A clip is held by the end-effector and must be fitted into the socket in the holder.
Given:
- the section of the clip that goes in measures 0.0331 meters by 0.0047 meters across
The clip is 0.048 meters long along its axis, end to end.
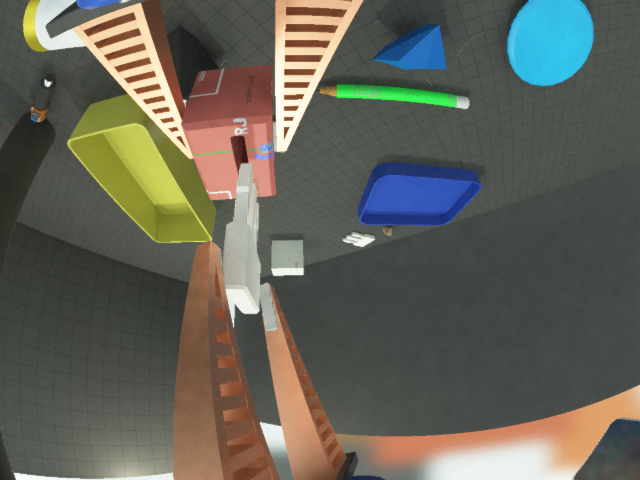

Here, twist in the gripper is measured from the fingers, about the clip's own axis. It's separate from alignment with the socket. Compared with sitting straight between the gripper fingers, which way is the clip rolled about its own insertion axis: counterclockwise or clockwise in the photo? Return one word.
clockwise
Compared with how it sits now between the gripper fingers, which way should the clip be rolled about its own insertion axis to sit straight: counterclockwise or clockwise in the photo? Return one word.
counterclockwise
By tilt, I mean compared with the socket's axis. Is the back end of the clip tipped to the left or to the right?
left
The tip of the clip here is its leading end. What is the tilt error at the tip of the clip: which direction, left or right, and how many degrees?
Right, 4°
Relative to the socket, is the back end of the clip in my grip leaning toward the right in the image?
No
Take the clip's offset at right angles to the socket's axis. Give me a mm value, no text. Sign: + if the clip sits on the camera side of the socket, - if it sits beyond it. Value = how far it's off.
1.7
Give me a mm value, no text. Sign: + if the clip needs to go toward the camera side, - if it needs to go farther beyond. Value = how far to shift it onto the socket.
-1.7
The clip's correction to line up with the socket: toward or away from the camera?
Away
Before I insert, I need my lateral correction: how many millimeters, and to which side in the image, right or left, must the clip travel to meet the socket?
4.2 mm, left
